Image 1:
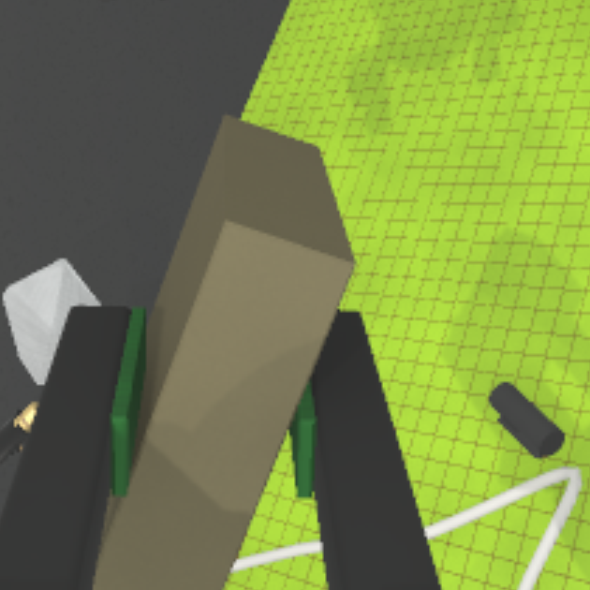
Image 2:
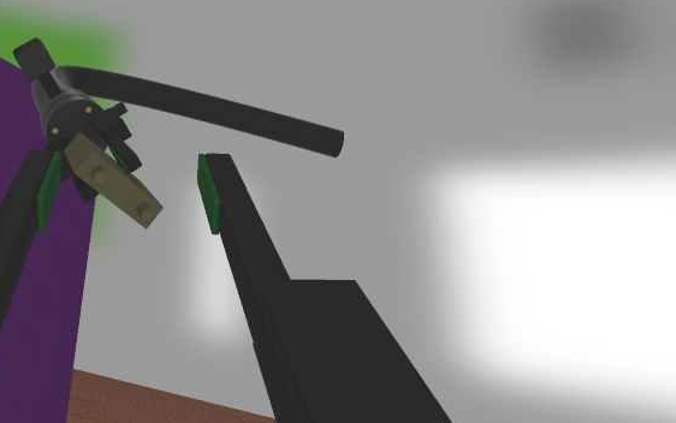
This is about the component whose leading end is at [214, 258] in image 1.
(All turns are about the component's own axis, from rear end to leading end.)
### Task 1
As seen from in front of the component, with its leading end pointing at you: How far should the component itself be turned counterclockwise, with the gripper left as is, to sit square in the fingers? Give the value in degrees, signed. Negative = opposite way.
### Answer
-18
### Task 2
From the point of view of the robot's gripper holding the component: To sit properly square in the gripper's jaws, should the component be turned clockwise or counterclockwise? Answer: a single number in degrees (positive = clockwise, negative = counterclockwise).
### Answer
-18
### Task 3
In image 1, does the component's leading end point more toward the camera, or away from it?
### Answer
away
